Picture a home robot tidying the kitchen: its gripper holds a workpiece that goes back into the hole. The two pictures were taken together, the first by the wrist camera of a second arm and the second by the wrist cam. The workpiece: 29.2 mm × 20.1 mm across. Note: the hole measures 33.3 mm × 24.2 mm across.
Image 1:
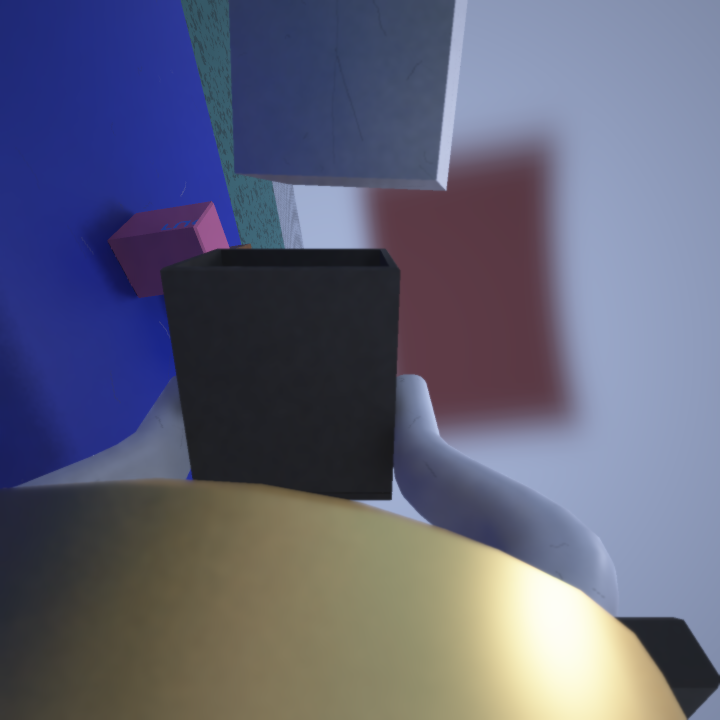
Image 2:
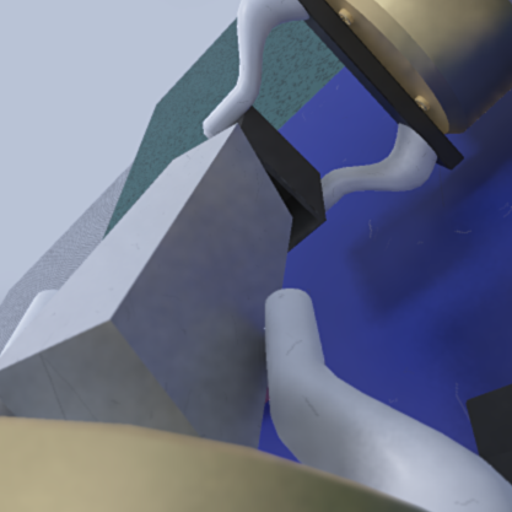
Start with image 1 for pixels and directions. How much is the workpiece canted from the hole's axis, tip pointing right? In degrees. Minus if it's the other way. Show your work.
Tip at (349, 182)
20 mm back along its center line: (356, 34)
If it were straight, that would be at (348, 32)
The difference has a component of 7.6 px right
At about 6.92 px/mm, that's 7.6 / 6.92 = 1.1 mm
Its back end leans asin(1.1 / 20) = 3° that way, so its tip points left
So: -3
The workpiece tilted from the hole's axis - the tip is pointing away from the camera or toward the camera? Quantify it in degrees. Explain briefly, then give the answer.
If it were straight, the workpiece would be seen about 92° from end-on
It's seen about 94° from end-on
Its back end leans 94 - 92 = 2° away from the camera, so its tip points toward the camera
So: 2° toward
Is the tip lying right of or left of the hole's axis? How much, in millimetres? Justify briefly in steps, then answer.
Tip at (349, 182), hole at (292, 256)
Gap along the axis ≈ 12.2 mm
Pushed straight in, it lands at (349, 260)
Its miss has a component of 57.0 px right
Scale that way ≈ 5.71 px/mm
Offset = 57.0 / 5.71 = 10.0 mm
So: 10.0 mm right
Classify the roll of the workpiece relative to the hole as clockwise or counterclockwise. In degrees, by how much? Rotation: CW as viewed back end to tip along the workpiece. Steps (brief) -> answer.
Across its tip, its midline runs from (265, 179) to (442, 186)
Matched to the hole, that would run from (257, 177) to (440, 188)
So it's rolled about 15° clockwise
So: 15° clockwise
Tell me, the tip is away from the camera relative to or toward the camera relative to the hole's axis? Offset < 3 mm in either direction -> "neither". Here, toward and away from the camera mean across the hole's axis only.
toward
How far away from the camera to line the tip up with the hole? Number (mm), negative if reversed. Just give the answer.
6.3
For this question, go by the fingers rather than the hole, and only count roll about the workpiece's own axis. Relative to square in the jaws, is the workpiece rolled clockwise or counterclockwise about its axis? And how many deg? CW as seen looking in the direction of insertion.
30° counterclockwise
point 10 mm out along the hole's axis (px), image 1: (289, 197)
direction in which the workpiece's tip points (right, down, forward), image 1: [-0.05, 0.95, 0.31]
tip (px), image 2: (233, 189)
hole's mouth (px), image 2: (250, 210)
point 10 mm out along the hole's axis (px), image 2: (247, 224)
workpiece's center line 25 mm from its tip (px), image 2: (215, 227)
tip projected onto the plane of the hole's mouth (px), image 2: (237, 173)
